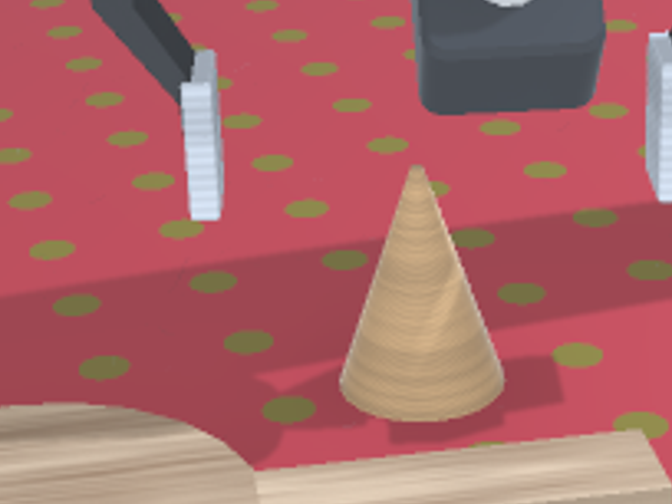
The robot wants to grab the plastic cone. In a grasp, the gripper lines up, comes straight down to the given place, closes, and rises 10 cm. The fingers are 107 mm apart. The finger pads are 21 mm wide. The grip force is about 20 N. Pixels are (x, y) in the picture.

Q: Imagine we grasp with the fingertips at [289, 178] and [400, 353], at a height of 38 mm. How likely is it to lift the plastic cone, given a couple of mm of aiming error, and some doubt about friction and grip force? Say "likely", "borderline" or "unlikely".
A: unlikely
